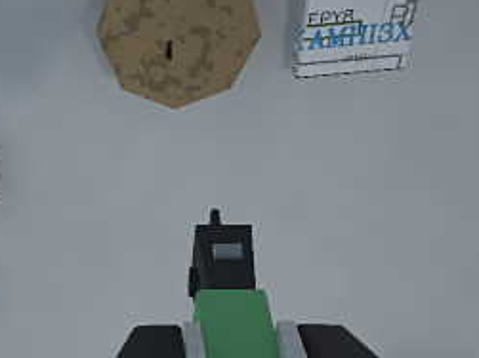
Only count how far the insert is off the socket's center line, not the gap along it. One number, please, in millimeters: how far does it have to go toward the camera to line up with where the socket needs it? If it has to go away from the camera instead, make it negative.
-0.9 mm
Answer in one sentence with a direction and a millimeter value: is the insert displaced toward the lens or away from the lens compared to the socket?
It is displaced 0.9 mm toward the lens.
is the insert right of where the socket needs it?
yes
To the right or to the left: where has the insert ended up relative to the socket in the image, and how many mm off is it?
To the right, 3.9 mm
